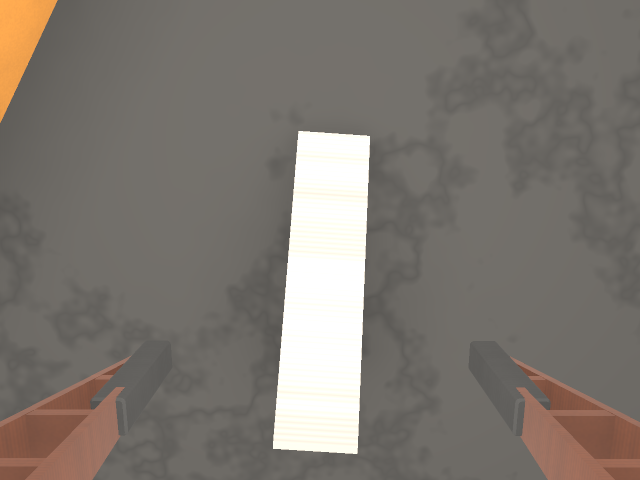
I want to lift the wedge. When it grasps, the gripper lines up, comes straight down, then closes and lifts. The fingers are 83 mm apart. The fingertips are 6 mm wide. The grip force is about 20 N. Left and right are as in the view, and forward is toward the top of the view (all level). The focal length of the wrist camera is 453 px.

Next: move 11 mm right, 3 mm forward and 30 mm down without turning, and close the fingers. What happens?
It's held firmly, and lifts cleanly.

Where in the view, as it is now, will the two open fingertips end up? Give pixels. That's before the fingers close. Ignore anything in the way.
(232, 307) and (474, 307)

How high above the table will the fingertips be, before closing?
6 mm
